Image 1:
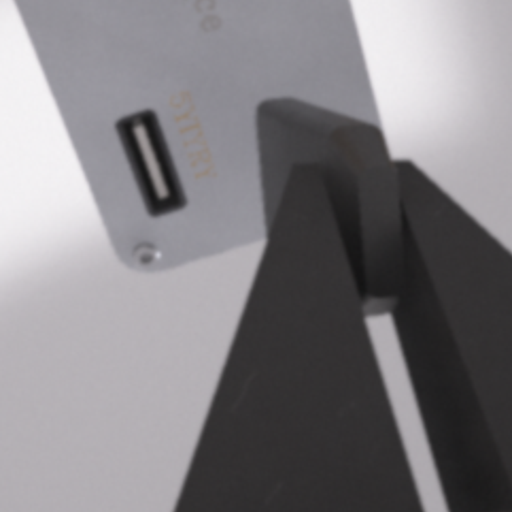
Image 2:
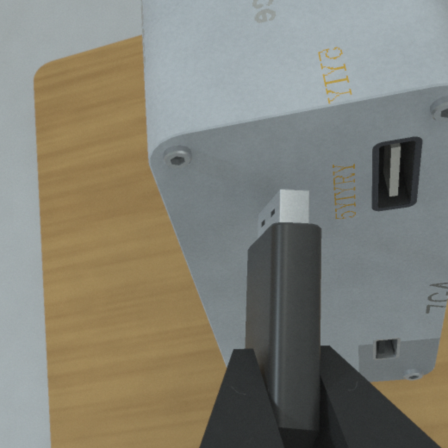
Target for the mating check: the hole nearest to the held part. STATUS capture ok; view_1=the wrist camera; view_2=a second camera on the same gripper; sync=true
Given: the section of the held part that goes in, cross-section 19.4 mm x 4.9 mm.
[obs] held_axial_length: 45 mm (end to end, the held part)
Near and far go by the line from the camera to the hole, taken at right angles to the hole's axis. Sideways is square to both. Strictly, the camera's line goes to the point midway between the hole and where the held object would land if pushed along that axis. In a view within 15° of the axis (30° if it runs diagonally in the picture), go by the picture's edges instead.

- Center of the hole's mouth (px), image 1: [151, 164]
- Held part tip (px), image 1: [270, 167]
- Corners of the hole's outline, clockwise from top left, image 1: [119, 123], [150, 113], [182, 204], [153, 213]
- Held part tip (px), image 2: [282, 202]
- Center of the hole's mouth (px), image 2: [395, 176]
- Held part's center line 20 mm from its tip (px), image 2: [280, 312]
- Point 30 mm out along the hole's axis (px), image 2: [433, 328]
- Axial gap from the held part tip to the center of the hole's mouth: 5.1 mm
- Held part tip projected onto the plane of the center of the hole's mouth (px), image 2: [278, 179]
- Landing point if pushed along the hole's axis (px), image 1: [263, 153]
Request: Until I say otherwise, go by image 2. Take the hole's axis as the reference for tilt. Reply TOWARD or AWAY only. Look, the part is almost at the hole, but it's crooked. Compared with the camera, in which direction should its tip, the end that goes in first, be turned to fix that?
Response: AWAY
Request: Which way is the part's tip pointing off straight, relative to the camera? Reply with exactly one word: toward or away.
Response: toward
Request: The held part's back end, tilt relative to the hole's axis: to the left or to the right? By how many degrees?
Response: 10° left
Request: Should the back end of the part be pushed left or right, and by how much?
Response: Right, 10°
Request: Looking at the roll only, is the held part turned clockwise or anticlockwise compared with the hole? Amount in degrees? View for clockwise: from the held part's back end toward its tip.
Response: 16° clockwise
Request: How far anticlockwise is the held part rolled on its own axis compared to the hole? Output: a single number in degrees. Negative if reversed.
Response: -16
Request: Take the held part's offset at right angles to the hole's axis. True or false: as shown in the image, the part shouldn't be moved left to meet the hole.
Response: True
